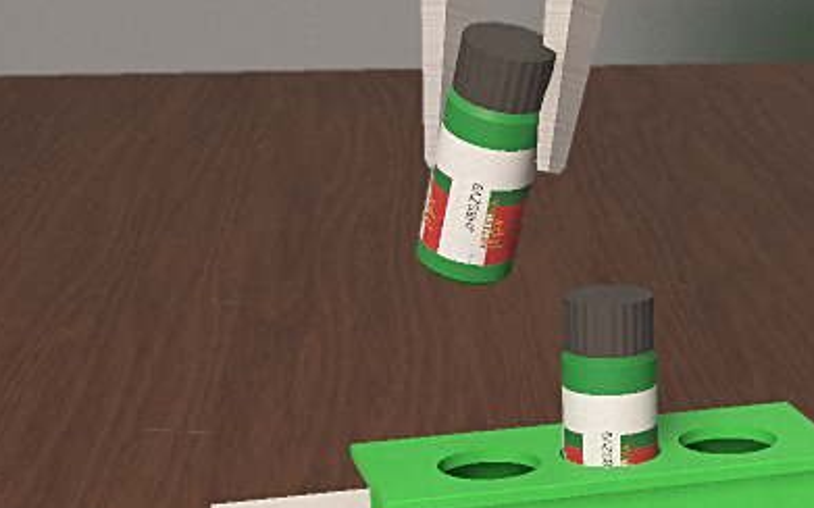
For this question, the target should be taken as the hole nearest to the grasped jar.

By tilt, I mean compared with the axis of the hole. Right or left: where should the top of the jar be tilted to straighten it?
left

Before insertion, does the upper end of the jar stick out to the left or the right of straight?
right

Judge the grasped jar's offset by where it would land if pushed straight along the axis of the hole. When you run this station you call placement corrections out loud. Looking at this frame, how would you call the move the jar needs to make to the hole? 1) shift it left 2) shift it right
2

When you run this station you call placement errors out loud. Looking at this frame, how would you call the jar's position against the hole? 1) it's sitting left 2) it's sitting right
1

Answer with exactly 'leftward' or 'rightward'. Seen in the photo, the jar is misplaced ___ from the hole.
leftward

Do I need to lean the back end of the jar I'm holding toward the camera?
No.
